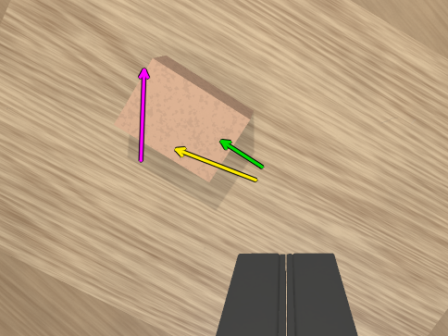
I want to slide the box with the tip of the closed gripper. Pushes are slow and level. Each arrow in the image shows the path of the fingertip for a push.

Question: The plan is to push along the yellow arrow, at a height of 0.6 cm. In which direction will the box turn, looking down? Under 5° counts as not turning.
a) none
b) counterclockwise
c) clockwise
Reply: c

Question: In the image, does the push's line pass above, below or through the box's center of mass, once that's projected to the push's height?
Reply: Below it

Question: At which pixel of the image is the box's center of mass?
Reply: (187, 117)

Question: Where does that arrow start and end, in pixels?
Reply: From (255, 180) to (176, 149)
